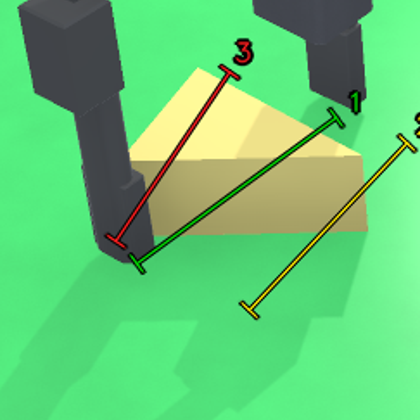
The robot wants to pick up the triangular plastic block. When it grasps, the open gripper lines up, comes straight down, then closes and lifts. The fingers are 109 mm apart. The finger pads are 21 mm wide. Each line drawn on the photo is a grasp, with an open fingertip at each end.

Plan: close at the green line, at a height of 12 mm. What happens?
It's held firmly, and lifts cleanly.
